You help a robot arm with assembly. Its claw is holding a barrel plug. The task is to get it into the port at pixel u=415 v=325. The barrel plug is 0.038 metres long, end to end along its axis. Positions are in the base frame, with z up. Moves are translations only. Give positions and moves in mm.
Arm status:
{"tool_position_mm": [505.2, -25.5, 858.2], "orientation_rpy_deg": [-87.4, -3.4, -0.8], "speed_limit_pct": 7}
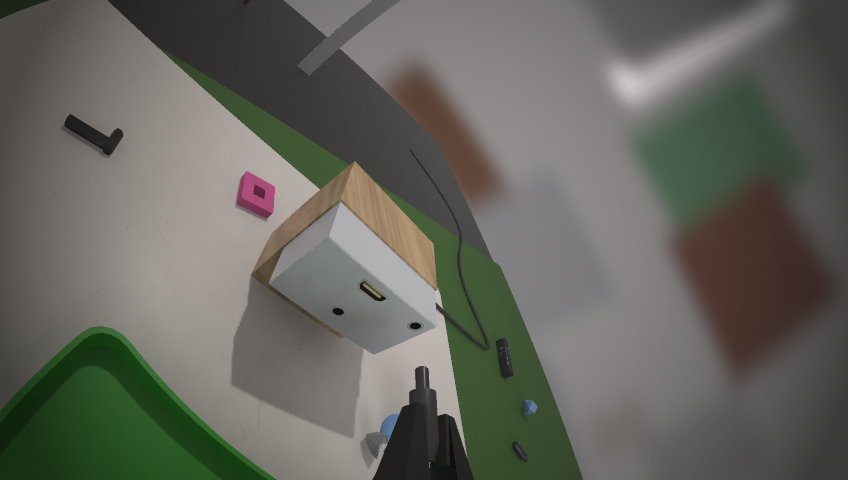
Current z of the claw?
858.2

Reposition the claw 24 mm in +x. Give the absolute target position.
[529.2, -25.5, 858.2]
